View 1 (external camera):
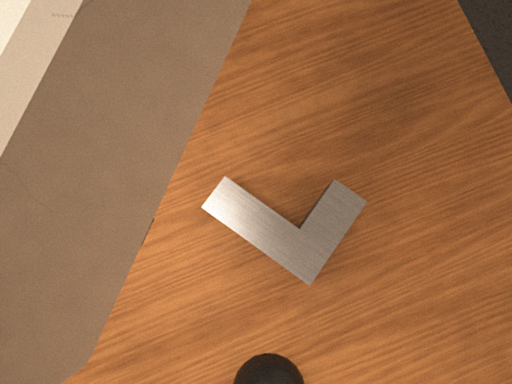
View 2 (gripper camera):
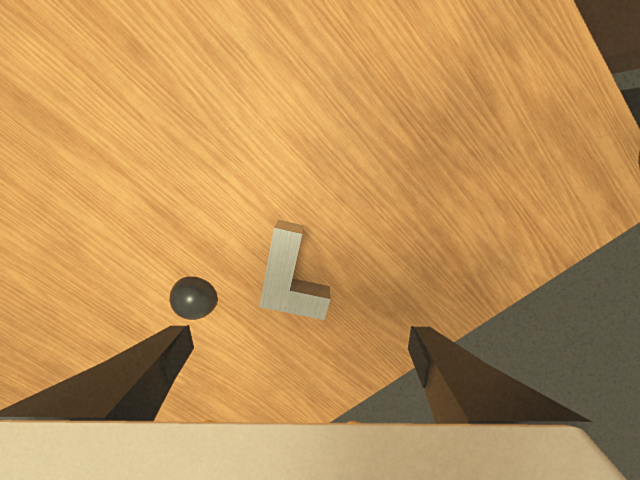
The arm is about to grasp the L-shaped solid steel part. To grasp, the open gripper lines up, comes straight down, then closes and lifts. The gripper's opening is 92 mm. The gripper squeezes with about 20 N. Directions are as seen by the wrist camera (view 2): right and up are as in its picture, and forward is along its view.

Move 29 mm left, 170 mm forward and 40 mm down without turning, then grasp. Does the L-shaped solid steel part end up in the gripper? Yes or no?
No

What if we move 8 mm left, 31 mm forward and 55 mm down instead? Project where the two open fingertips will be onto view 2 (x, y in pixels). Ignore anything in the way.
(204, 417) and (375, 419)

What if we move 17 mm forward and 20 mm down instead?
(208, 365) and (397, 366)

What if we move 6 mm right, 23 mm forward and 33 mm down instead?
(225, 385) and (406, 386)

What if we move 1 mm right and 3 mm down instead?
(193, 343) and (410, 344)

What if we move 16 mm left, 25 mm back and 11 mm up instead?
(109, 329) and (384, 330)

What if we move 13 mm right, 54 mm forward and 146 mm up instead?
(253, 71) and (401, 70)

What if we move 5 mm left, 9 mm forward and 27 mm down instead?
(190, 388) and (391, 389)
